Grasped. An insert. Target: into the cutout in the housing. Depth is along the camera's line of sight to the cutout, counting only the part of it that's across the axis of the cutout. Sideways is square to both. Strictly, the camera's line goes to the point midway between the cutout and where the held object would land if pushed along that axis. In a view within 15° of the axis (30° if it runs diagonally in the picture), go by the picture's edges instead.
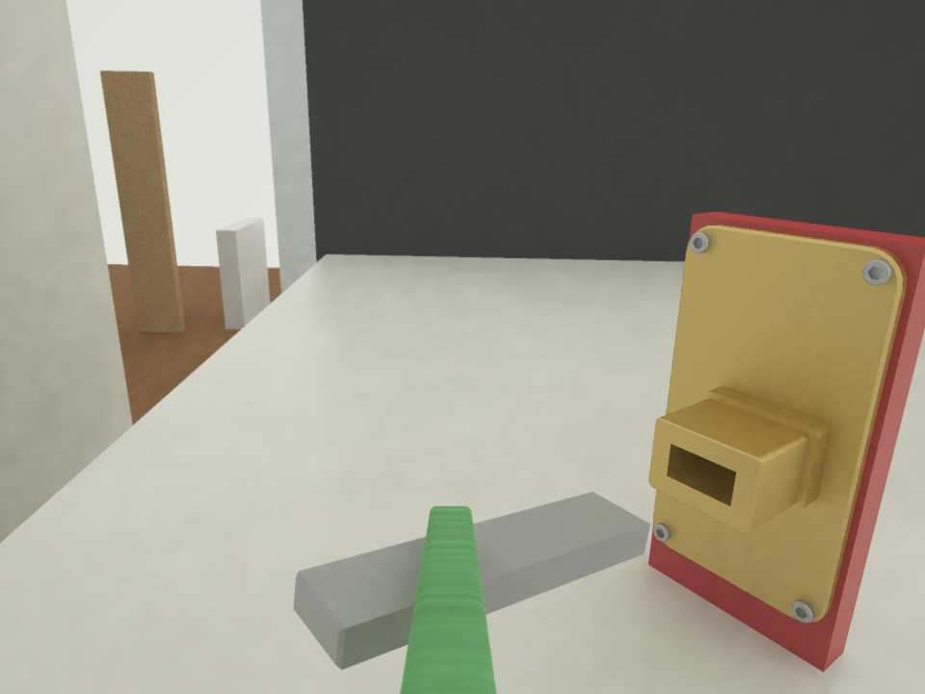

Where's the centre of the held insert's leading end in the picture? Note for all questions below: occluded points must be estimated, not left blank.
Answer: (619, 521)

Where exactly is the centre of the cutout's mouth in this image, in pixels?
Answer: (699, 474)

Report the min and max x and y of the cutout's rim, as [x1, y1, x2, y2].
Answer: [666, 443, 736, 506]

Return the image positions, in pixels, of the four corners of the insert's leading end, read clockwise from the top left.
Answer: (596, 495), (649, 524), (644, 548), (592, 517)

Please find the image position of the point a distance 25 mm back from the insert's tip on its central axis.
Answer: (543, 545)

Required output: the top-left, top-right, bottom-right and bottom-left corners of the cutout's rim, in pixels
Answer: (670, 443), (736, 472), (730, 506), (666, 475)

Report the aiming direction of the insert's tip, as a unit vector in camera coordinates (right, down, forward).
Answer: [0.78, -0.05, 0.62]

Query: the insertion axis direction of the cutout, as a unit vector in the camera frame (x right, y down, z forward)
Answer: [0.79, -0.19, 0.59]

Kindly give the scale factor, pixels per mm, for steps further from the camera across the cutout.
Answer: 3.0

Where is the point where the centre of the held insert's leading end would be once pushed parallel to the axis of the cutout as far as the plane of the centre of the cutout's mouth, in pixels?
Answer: (702, 478)

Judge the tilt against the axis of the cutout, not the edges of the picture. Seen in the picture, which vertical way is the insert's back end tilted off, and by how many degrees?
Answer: Up, 6°

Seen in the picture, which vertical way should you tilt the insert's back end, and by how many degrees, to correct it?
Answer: Down, 6°

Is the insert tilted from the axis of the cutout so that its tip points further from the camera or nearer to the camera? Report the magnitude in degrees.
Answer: Further, 5°

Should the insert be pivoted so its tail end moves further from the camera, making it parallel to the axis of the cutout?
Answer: Yes

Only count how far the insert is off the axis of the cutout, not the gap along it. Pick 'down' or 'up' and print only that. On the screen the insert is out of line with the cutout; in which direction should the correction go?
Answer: up

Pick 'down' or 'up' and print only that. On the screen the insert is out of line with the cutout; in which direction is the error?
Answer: down

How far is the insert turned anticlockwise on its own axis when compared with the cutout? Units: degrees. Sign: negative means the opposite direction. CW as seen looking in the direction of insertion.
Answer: 0

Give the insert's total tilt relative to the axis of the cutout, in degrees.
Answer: 8°

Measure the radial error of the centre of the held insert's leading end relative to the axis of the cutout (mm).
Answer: 1.4 mm
